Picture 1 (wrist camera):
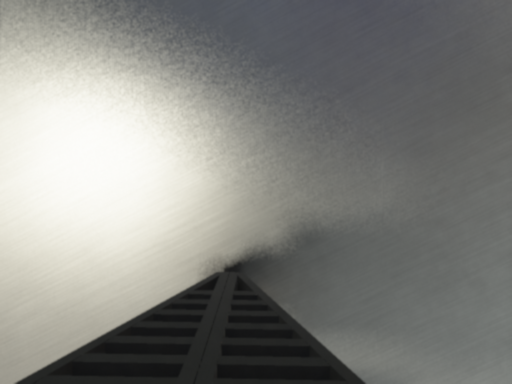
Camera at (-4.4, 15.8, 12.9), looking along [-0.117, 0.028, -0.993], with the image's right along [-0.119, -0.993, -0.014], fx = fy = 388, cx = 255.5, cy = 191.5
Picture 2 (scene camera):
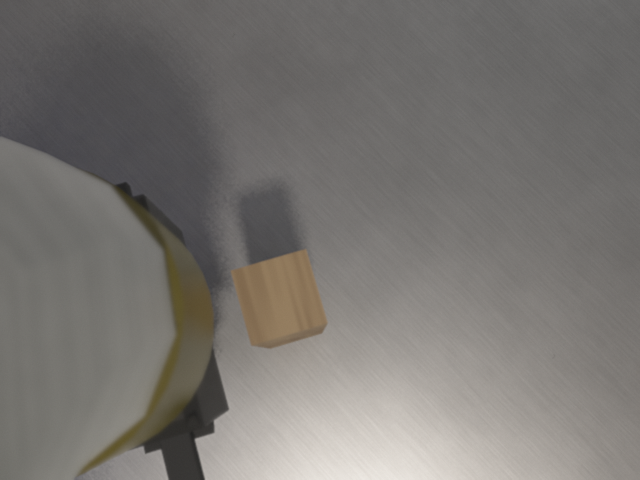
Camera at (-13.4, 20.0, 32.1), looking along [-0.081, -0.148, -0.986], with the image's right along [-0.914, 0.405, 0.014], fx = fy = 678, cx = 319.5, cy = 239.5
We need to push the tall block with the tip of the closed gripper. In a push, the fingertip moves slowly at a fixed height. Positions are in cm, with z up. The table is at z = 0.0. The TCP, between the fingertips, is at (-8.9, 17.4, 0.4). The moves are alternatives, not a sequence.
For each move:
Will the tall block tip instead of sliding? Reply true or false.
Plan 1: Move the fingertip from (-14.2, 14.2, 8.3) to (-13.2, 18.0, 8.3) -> true
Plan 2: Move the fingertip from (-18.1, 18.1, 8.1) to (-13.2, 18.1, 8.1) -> true
